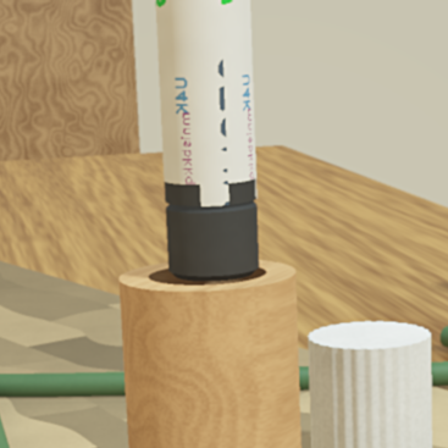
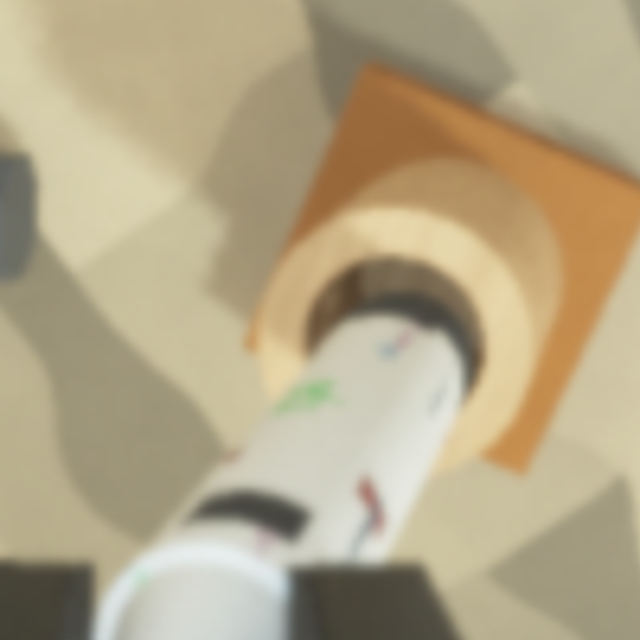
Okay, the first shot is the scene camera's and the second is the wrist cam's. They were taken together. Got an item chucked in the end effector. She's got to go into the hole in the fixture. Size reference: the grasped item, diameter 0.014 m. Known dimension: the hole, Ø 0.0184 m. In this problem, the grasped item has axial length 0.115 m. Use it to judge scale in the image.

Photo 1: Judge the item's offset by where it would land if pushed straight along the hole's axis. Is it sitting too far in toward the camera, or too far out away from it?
Too far in toward the camera
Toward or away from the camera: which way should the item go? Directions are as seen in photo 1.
Away from the camera
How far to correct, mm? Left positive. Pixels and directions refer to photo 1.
1.0 mm
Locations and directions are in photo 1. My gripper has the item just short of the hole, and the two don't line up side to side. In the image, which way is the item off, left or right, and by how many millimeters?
Right, 1.0 mm
